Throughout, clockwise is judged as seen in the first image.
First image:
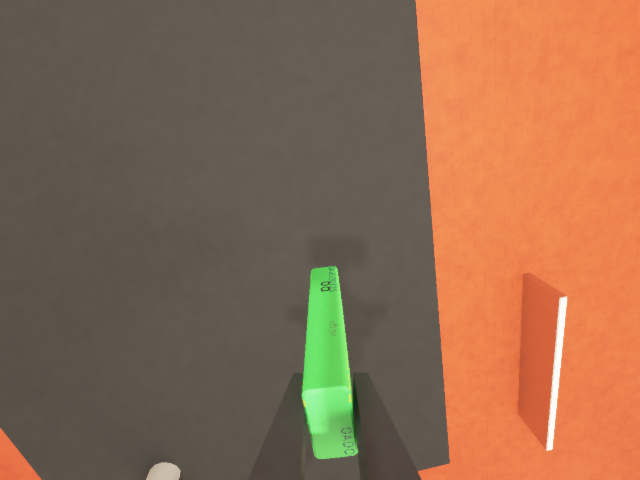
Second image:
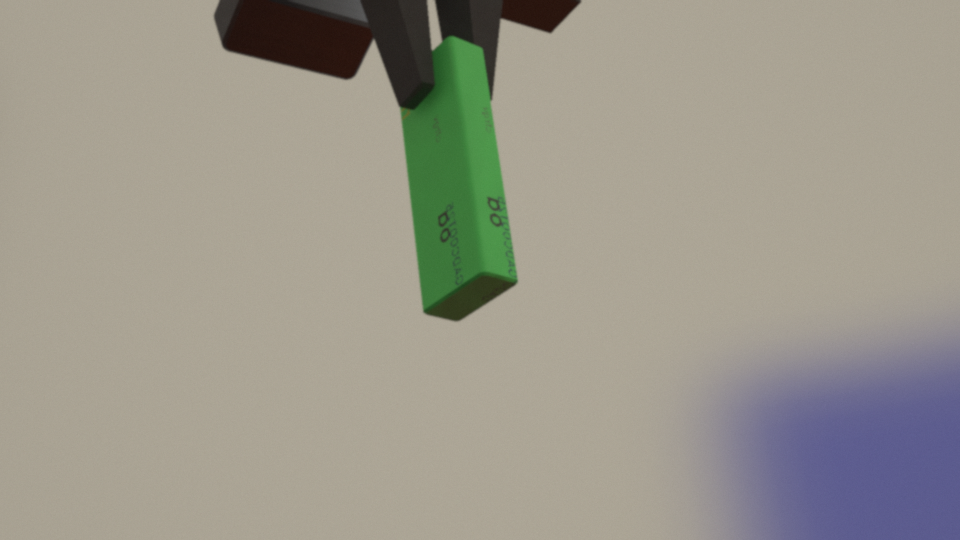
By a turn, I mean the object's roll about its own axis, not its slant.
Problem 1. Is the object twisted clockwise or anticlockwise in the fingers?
anticlockwise

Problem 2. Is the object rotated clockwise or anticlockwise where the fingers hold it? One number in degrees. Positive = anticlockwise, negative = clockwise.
8

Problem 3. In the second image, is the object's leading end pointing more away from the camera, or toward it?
toward

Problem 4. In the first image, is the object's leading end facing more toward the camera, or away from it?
away
